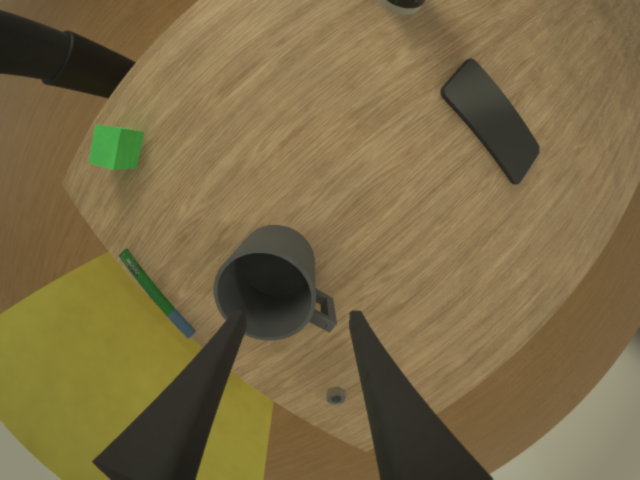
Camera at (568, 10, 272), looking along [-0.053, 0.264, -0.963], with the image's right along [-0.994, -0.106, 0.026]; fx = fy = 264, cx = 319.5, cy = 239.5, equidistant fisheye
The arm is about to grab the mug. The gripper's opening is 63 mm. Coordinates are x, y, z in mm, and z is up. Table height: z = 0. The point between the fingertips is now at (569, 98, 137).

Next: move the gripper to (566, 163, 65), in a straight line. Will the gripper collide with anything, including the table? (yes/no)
yes

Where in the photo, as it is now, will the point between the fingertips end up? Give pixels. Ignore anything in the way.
(299, 336)

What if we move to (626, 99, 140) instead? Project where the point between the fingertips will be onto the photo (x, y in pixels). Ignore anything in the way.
(204, 312)

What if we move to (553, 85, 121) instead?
(323, 291)

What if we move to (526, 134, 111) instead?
(351, 344)

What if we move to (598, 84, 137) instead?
(248, 295)

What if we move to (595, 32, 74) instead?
(273, 195)

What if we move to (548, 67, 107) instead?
(334, 258)

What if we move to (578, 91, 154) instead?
(278, 325)

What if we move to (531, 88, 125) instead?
(357, 301)
